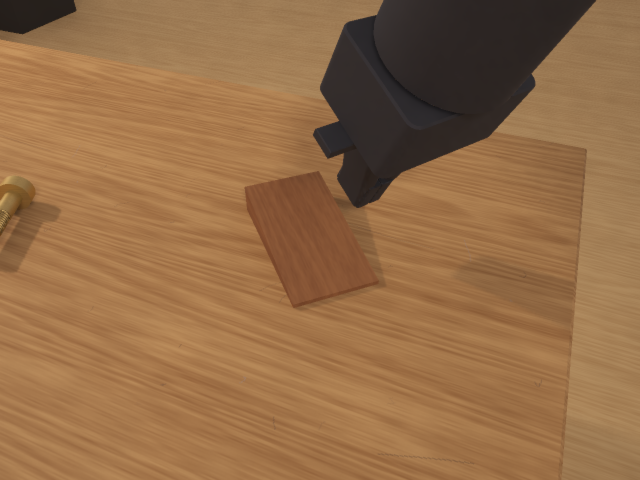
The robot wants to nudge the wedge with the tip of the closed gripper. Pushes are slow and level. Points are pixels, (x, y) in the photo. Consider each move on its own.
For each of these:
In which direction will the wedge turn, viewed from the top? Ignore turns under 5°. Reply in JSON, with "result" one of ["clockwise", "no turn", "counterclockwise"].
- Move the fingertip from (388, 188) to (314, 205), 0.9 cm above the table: {"result": "counterclockwise"}
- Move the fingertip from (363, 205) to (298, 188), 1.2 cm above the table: {"result": "counterclockwise"}
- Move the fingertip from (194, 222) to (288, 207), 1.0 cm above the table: {"result": "clockwise"}
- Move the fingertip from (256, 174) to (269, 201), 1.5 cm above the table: {"result": "counterclockwise"}
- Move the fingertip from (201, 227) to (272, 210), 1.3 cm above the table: {"result": "clockwise"}
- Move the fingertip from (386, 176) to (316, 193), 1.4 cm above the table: {"result": "counterclockwise"}
